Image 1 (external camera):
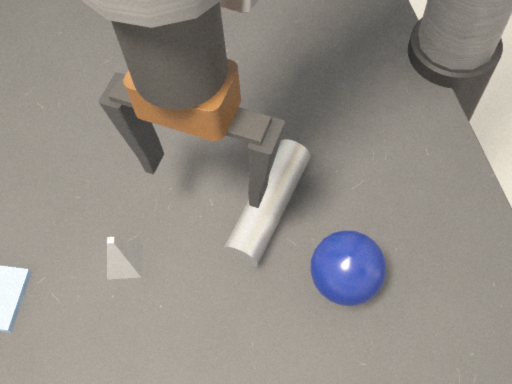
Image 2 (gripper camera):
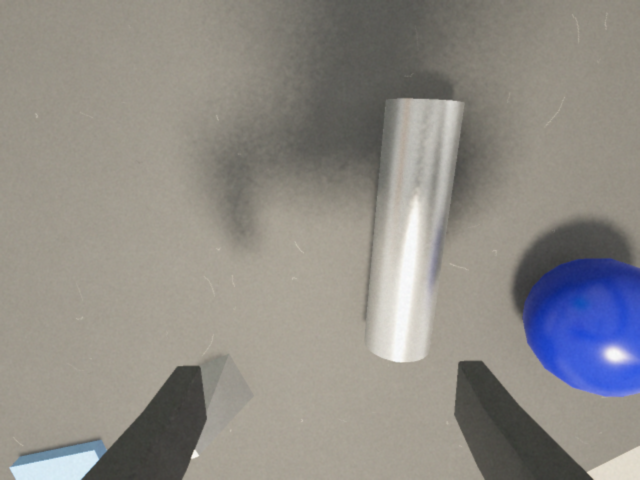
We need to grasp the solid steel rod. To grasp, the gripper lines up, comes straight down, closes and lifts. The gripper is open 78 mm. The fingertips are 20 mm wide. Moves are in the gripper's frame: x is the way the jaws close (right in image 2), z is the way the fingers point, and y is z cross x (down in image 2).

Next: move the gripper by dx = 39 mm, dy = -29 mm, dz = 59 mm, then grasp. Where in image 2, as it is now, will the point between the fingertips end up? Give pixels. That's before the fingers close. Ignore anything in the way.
(417, 244)

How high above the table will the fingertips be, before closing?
27 mm

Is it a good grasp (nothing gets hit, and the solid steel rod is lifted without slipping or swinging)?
No.

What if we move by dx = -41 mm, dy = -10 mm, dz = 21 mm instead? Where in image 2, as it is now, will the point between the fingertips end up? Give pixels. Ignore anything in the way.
(212, 330)

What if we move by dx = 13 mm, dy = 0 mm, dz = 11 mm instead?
(369, 370)

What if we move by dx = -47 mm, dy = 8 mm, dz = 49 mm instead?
(219, 335)
